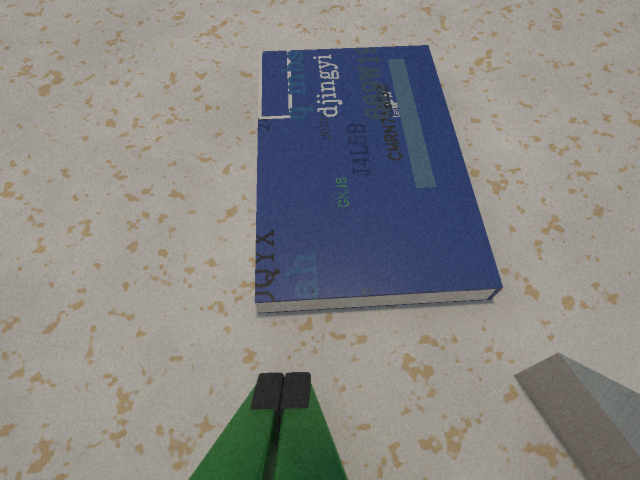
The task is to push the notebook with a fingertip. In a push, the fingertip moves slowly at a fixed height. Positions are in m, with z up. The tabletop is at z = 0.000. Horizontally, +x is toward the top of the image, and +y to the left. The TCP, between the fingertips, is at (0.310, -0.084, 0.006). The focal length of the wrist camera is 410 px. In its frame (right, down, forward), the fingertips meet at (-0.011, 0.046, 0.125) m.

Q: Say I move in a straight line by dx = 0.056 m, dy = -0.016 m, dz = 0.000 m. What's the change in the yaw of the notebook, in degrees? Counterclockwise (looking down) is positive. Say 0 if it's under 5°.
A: 0
